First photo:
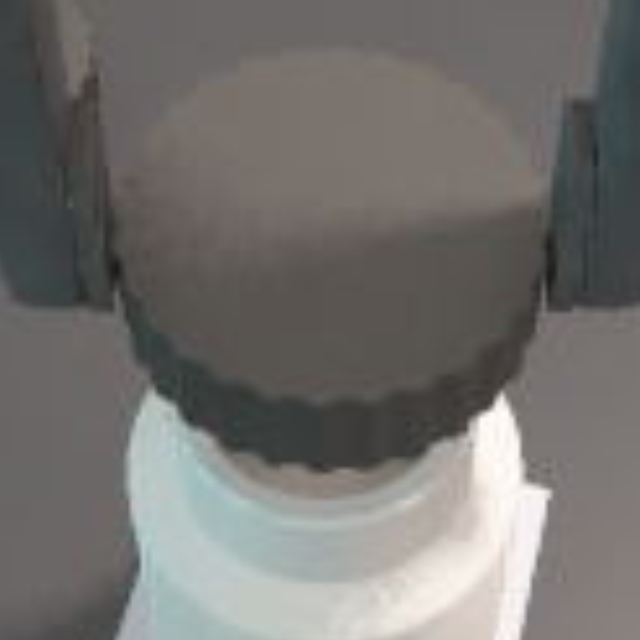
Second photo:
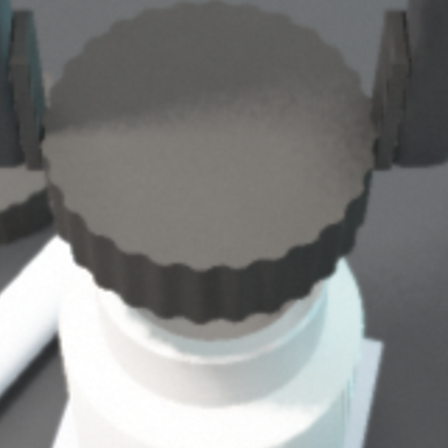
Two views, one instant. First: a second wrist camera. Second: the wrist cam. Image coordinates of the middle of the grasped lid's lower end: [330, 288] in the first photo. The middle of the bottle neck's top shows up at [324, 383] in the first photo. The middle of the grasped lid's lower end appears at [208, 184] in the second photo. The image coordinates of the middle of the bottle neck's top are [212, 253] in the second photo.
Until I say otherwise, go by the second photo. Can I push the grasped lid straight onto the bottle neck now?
Yes. It's lined up and straight, so slide it straight on.
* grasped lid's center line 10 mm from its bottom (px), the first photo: [331, 226]
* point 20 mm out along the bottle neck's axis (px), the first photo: [325, 270]
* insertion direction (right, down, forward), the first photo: [0.00, 0.58, 0.82]
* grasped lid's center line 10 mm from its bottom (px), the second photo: [208, 134]
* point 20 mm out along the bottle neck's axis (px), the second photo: [213, 163]
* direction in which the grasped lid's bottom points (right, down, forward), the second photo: [0.00, 0.61, 0.79]
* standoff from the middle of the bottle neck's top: 16.4 mm
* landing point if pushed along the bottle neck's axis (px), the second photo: [208, 255]
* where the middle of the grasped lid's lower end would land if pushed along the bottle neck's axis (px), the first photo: [330, 379]
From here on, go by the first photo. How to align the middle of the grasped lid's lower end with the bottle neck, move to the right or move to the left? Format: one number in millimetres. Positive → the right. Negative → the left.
-0.5
